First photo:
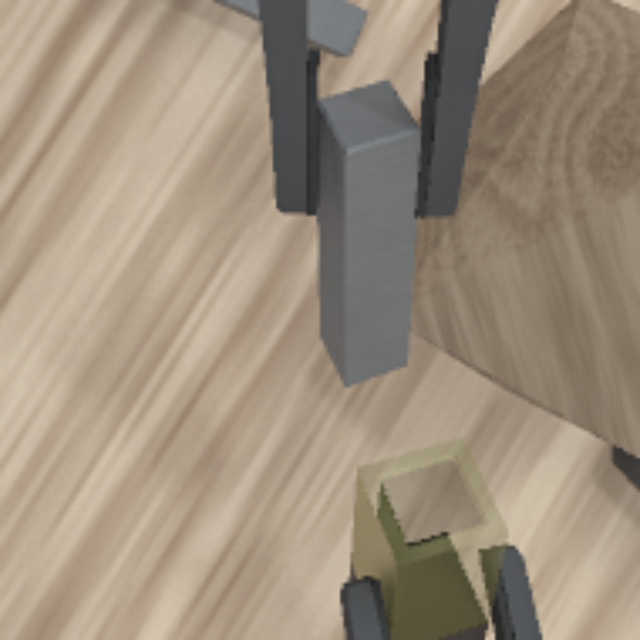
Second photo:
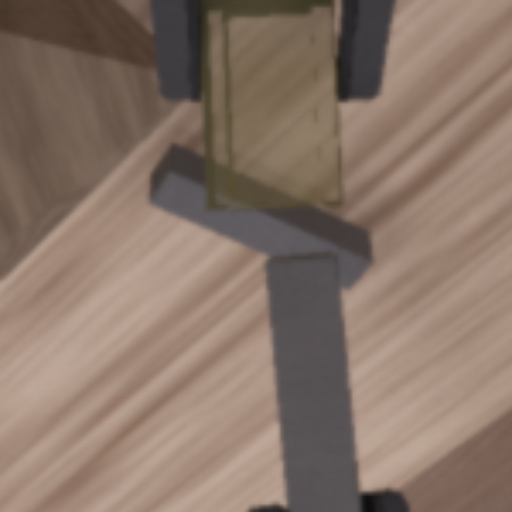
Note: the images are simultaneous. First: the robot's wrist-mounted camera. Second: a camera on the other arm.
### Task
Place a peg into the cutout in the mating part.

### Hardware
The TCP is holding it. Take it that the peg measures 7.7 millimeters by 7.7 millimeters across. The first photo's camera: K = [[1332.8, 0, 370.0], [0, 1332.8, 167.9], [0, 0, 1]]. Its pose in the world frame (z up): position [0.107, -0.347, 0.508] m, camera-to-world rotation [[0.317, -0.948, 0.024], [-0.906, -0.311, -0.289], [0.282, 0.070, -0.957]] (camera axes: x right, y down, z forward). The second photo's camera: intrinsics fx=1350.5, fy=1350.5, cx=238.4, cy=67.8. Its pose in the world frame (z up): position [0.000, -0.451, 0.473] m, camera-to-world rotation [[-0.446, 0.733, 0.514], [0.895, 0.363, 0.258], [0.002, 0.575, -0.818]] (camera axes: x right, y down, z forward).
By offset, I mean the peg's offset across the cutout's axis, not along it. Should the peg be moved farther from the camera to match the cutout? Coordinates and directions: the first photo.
No

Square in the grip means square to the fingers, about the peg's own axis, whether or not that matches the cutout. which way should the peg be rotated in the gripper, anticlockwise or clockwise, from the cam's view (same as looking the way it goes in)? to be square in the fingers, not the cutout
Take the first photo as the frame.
clockwise

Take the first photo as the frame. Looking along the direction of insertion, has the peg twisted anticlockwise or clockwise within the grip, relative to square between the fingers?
anticlockwise

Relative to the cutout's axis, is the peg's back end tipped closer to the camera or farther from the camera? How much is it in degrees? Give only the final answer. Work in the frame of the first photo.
Closer, 4°

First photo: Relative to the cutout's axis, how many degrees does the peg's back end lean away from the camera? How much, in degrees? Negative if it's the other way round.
-4

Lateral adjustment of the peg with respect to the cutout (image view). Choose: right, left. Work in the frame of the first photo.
Right

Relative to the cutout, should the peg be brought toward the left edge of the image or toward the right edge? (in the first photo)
It should be brought toward the right edge.

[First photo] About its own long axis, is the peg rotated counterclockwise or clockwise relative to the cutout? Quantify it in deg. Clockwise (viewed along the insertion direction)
Counterclockwise, 3°

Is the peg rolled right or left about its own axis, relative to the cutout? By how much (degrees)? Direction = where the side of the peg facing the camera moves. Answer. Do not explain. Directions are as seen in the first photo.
Right, 3°

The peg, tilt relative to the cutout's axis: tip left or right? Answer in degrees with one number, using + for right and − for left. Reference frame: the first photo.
1

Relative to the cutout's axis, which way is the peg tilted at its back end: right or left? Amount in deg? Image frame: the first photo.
Left, 1°
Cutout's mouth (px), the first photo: [431, 499]
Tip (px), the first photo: [363, 352]
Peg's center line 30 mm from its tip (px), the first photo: [366, 178]
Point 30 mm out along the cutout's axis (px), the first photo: [456, 327]
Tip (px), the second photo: [301, 255]
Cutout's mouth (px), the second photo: [276, 205]
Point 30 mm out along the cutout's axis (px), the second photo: [289, 510]
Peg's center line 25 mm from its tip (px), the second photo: [322, 482]
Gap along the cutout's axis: 6 mm
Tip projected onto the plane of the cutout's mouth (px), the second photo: [299, 198]
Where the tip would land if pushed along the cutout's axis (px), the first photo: [361, 385]

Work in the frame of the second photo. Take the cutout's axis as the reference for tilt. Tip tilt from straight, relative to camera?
3° away from the camera.

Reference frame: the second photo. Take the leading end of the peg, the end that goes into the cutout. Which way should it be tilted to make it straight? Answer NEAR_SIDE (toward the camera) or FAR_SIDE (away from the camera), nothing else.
NEAR_SIDE
